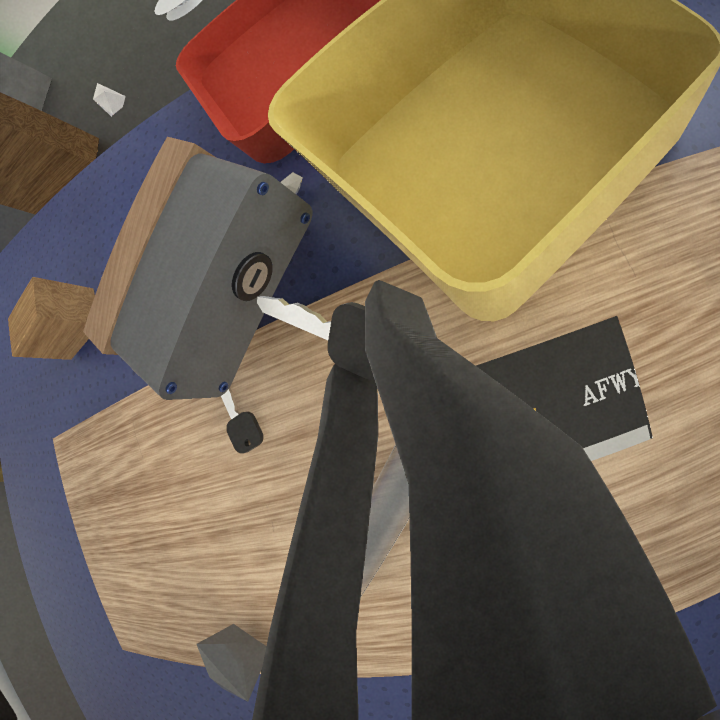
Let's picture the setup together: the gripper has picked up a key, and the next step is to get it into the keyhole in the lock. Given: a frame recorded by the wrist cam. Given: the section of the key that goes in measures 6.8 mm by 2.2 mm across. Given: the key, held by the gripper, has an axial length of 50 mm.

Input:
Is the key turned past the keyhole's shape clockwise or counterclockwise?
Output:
counterclockwise
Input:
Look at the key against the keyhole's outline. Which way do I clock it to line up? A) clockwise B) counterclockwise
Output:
A
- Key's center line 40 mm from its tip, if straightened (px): x=357, y=357
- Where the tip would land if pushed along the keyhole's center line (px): x=232, y=282
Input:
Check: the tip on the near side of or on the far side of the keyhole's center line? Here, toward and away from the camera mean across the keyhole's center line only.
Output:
Near side
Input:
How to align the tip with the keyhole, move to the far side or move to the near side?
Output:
Far side
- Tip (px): x=259, y=299
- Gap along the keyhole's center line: 1.4 cm
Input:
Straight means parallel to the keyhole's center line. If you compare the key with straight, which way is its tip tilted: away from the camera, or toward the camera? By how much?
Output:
Away from the camera, 5.1 degrees
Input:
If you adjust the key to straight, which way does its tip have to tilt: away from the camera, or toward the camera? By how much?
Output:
Toward the camera, 5.1 degrees
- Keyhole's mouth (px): x=255, y=278
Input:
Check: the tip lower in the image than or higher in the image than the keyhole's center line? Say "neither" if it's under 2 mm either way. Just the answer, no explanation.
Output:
Lower
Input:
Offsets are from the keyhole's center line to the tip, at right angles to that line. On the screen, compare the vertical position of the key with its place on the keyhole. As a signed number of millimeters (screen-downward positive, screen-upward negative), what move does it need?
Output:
-6 mm
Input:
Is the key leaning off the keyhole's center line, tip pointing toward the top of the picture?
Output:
No
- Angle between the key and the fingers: 57.6°
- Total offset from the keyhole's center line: 1.2 cm
